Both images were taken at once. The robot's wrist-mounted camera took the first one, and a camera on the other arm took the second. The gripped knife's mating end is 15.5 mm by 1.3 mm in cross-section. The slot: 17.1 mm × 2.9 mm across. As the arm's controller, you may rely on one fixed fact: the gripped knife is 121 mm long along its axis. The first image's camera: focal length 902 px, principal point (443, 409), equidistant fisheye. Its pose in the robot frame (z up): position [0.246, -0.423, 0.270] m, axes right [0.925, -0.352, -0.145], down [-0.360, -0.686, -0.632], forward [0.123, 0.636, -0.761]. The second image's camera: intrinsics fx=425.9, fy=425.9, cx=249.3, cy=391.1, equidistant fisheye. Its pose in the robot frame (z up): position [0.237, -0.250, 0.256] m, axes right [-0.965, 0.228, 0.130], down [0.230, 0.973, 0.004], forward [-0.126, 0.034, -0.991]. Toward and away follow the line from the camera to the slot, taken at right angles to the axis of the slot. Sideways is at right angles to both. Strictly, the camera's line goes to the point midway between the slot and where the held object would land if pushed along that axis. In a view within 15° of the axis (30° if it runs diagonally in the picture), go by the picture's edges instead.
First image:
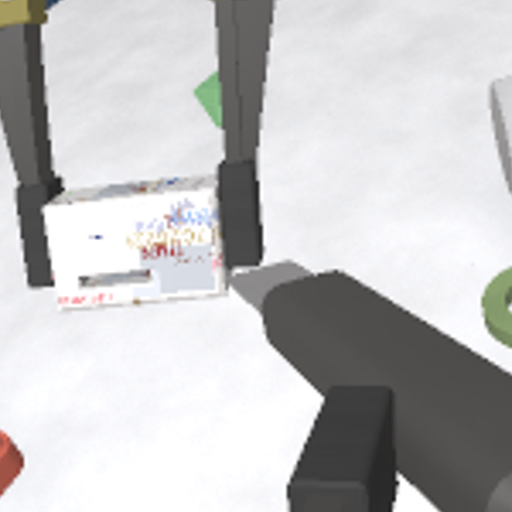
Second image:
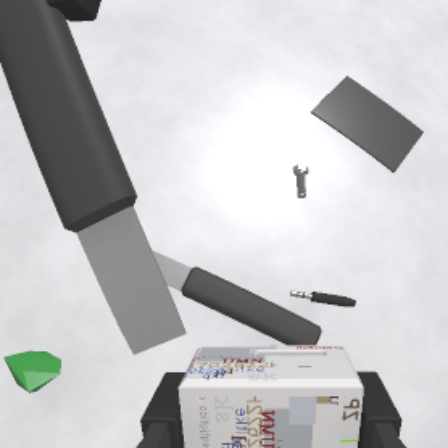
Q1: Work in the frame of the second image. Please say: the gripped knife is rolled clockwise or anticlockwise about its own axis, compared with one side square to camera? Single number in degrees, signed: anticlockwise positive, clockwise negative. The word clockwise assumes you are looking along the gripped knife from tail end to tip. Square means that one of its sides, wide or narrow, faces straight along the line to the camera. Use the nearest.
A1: -16
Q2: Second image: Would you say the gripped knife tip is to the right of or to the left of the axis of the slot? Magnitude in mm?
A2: left, 33.1 mm
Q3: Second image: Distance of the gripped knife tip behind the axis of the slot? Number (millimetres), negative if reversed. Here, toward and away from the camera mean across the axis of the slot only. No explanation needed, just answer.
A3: 3.7
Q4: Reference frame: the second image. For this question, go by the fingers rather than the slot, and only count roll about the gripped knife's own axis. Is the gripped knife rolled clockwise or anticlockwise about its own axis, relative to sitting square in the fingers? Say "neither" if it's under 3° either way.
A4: anticlockwise
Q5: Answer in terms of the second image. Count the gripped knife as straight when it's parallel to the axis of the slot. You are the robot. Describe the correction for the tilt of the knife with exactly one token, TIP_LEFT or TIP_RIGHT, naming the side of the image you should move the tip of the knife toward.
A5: TIP_LEFT
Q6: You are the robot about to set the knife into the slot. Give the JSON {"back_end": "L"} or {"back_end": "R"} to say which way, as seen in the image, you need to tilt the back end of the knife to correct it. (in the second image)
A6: {"back_end": "R"}
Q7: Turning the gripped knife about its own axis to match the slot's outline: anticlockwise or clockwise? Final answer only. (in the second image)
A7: clockwise
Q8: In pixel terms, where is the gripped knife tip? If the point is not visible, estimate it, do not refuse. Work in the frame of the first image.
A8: (257, 269)
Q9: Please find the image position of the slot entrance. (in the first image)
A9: (114, 280)
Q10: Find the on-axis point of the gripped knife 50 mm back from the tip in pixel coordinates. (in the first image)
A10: (336, 330)
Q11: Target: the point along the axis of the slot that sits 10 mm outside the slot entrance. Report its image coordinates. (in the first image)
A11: (105, 293)
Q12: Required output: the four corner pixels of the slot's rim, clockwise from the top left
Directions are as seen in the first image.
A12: (78, 277), (150, 270), (151, 282), (80, 289)
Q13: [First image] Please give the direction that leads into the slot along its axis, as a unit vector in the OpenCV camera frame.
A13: [-0.14, -0.41, 0.90]
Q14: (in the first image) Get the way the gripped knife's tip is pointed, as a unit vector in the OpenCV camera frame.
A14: [-0.45, -0.35, 0.82]
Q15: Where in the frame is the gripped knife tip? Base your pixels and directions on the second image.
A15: (159, 344)
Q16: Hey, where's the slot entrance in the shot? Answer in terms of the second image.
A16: (290, 352)
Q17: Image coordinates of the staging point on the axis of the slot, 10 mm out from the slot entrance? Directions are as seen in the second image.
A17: (291, 313)
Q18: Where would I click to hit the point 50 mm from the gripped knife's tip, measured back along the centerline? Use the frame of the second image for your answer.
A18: (81, 165)
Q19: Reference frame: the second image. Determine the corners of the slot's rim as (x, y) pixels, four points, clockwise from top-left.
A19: (257, 350), (323, 350), (325, 354), (256, 354)
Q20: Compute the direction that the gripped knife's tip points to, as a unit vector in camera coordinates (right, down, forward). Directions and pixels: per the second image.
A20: [0.35, 0.85, 0.39]
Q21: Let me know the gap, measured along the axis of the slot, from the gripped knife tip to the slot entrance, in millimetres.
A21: 2.6 mm
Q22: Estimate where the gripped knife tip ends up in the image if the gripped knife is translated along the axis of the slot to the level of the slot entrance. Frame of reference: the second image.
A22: (160, 354)
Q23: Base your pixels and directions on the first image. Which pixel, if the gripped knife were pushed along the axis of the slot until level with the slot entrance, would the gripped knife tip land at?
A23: (258, 266)
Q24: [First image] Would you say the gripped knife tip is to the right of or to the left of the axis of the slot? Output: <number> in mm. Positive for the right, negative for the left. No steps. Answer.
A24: 28.2
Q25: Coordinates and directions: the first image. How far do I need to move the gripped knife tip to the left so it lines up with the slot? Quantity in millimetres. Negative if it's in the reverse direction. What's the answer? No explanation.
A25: 28.2
